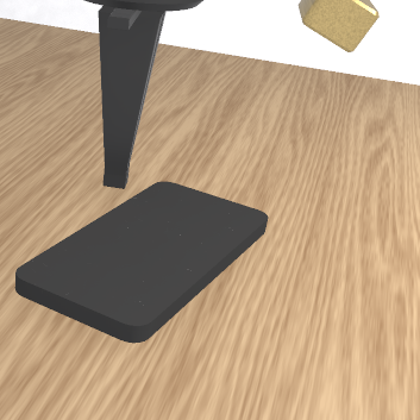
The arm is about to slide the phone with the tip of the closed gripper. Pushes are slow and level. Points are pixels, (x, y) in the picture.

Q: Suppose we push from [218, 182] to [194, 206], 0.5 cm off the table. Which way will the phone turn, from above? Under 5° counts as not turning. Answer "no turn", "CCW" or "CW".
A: no turn
